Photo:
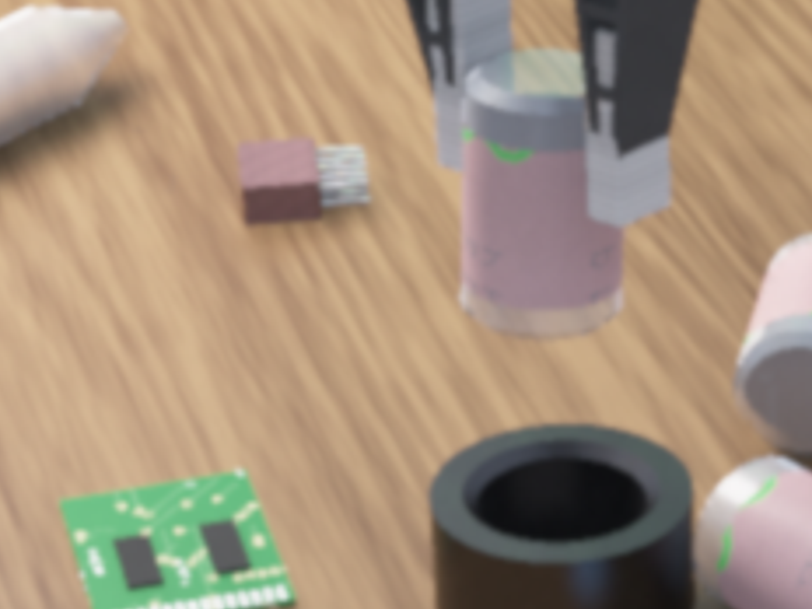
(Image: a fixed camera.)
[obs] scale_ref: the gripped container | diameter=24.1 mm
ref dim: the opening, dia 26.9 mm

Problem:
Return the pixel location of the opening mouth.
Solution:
(561, 490)
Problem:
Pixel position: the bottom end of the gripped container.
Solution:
(540, 313)
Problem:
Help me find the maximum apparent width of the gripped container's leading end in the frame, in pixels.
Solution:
133
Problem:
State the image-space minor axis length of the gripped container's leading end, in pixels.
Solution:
54
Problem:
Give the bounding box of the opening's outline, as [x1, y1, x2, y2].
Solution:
[475, 446, 647, 536]
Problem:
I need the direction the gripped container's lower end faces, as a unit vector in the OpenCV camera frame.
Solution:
[-0.04, 0.91, 0.41]
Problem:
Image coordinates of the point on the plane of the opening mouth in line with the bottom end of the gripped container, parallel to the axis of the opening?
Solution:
(547, 497)
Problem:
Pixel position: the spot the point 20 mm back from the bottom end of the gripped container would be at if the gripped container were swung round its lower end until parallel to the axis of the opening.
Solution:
(536, 195)
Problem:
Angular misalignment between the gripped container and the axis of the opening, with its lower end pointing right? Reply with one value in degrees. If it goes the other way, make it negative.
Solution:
-3
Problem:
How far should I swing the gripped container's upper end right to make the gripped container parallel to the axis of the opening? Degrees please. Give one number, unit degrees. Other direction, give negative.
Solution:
-3
